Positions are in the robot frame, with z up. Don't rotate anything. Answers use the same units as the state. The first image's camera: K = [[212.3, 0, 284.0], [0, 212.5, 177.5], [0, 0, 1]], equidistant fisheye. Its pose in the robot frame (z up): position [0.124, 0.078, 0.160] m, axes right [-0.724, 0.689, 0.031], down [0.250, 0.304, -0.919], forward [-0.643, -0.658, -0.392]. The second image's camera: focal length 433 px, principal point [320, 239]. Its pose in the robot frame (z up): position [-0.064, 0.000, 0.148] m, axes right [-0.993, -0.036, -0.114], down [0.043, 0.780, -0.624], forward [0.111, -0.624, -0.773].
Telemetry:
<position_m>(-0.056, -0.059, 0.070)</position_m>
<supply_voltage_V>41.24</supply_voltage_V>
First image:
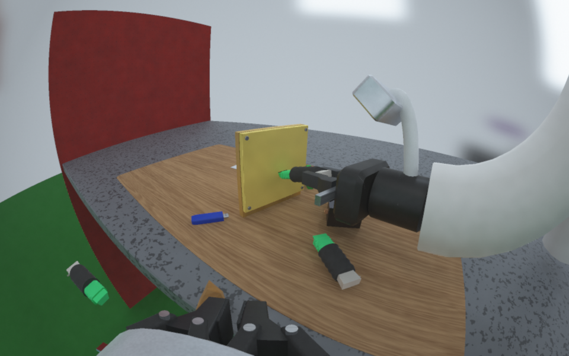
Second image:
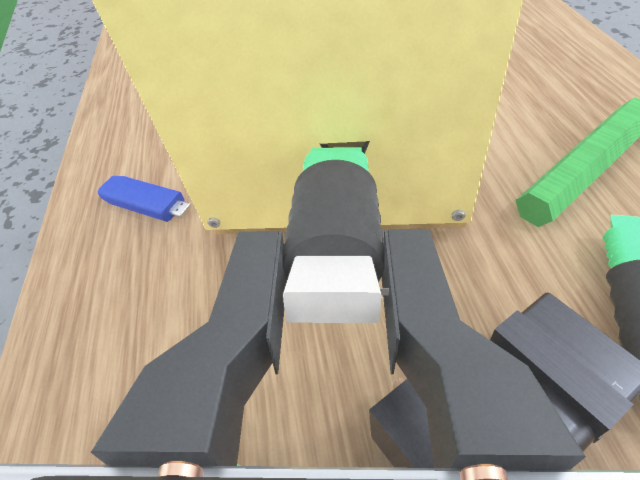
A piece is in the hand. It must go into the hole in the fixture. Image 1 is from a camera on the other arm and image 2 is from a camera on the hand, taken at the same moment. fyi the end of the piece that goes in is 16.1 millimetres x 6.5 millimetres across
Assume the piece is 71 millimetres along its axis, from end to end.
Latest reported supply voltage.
41.24 V
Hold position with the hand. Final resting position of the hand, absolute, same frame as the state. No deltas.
(-0.056, -0.059, 0.070)
